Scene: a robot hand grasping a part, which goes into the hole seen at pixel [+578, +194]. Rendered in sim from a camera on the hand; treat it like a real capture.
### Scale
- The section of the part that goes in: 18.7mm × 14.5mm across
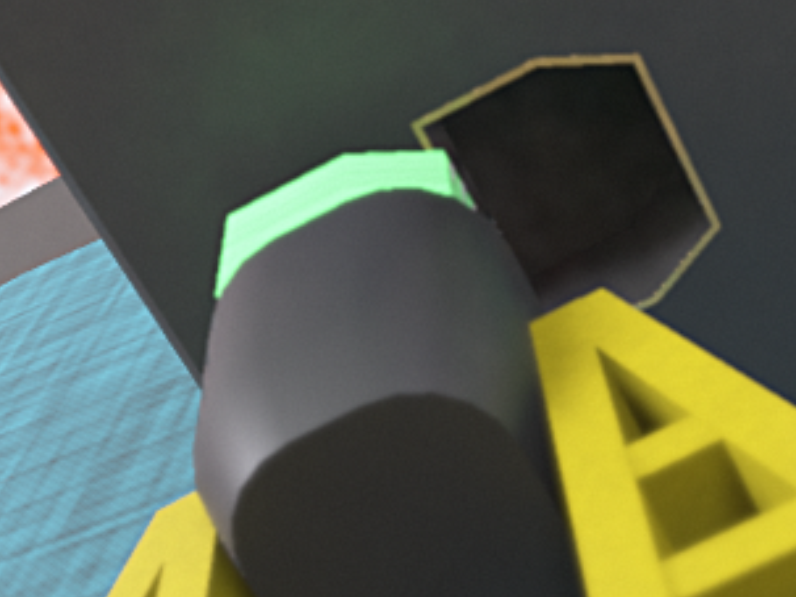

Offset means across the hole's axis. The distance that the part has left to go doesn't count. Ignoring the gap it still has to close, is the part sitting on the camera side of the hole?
No
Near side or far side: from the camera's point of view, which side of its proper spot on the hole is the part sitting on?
Far side
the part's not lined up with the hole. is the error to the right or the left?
to the left
